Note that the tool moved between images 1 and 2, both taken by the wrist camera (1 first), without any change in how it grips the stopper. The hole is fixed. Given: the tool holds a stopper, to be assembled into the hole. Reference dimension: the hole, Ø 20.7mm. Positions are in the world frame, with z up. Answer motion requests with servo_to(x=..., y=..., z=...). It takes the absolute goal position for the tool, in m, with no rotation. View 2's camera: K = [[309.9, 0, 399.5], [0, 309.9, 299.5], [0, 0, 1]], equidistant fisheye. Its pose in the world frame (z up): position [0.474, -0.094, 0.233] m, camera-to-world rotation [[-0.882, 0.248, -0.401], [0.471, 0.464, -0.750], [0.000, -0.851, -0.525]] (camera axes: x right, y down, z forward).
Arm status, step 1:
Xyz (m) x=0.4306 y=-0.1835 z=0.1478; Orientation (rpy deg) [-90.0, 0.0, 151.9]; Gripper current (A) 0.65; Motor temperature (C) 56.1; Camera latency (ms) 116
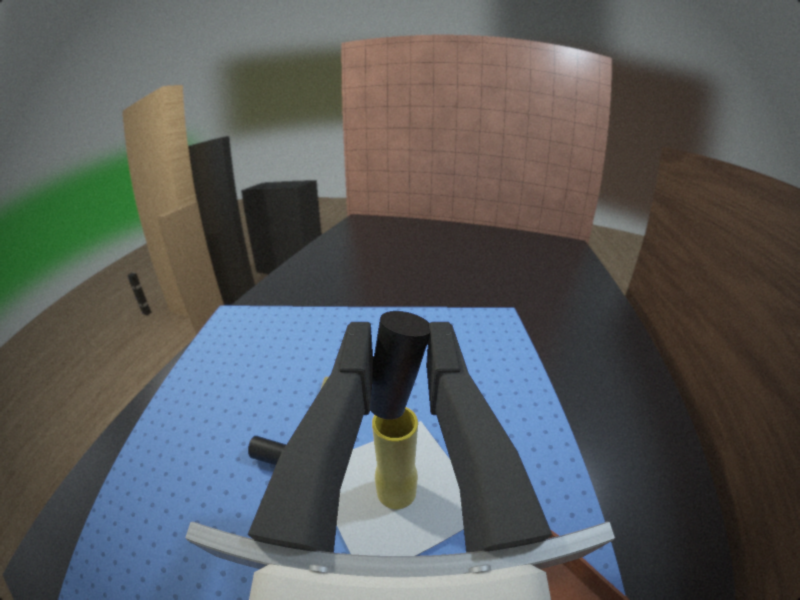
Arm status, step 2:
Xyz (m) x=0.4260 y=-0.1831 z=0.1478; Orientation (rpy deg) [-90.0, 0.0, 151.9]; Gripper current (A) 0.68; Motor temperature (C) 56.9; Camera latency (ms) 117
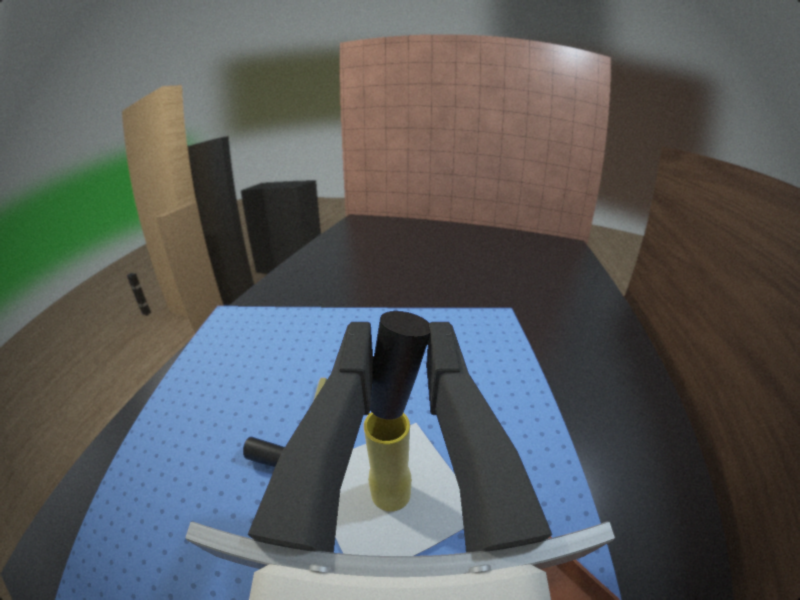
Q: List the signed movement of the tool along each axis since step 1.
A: x=-0.0046 y=0.0004 z=0.0000

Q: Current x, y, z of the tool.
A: x=0.4260 y=-0.1831 z=0.1478

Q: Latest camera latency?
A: 117 ms

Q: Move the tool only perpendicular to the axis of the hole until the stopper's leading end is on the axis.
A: servo_to(x=0.4253, y=-0.1851, z=0.1478)
